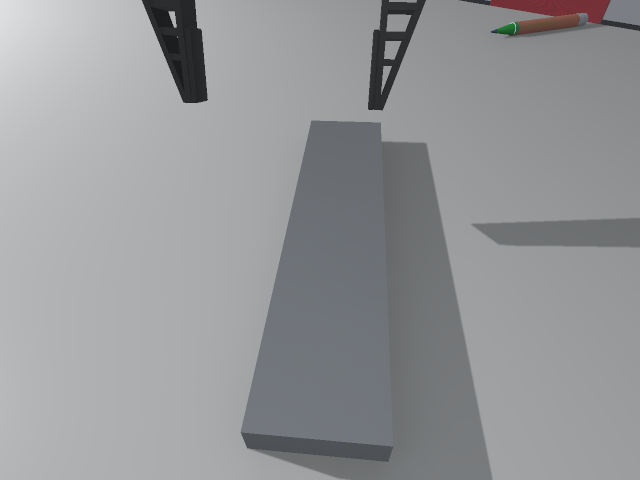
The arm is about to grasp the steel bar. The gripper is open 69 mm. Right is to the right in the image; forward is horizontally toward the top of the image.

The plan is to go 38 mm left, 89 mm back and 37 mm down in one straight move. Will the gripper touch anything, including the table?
No.
